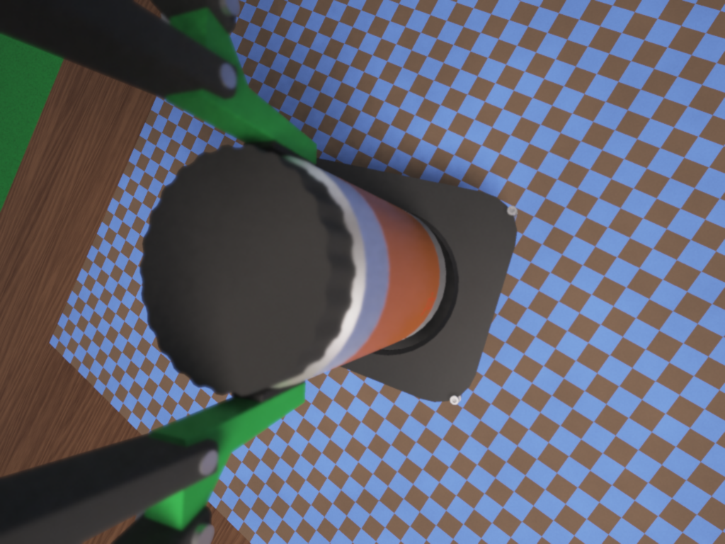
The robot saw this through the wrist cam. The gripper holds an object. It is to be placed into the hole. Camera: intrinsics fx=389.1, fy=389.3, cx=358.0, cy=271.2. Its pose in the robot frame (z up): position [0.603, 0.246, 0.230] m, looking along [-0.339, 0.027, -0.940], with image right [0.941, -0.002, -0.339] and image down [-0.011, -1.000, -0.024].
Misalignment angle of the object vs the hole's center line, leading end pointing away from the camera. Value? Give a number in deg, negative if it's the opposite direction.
-6

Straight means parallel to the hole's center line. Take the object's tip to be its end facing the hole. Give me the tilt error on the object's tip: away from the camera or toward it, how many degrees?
Toward the camera, 6°

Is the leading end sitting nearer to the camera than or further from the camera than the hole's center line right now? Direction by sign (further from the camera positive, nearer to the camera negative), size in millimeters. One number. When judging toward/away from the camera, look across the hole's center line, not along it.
+0.5

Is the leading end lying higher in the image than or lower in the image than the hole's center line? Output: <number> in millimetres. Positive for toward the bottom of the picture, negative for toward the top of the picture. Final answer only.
-3.2

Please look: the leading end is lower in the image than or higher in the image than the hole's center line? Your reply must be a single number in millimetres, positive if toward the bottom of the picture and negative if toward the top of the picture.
-3.2

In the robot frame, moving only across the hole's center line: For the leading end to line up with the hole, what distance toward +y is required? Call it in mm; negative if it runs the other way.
-3.2

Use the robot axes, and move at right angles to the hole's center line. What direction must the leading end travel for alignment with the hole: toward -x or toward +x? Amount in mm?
+x, 0.4 mm

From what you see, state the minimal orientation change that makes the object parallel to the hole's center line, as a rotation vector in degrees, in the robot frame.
[0, 6, 0]

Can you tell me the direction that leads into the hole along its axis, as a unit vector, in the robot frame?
[0.00, 0.00, -1.00]
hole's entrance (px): [383, 281]
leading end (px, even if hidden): [379, 274]
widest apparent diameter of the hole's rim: 138 px
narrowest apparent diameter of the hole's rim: 132 px
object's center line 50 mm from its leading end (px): [326, 273]
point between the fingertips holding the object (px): [297, 272]
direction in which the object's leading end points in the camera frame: [0.43, 0.02, 0.90]
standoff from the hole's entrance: 4.9 mm
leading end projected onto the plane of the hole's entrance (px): [382, 275]
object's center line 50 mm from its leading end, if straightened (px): [338, 272]
